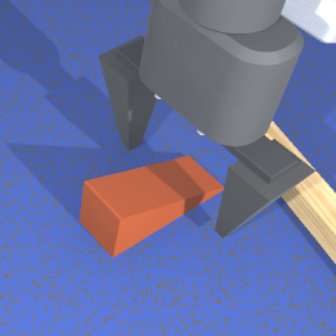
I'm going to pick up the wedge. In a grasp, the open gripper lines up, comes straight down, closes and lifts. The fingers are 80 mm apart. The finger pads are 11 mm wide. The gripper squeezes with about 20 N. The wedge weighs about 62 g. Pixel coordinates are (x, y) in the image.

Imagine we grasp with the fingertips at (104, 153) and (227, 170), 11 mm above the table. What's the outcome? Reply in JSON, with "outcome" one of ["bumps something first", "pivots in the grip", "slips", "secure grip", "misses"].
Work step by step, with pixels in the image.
Way in: clear.
The fingers overlap it by 3 mm from their tips.
They meet a corner or a slope.
That's too steep for friction to hold.
Answer: {"outcome": "slips"}
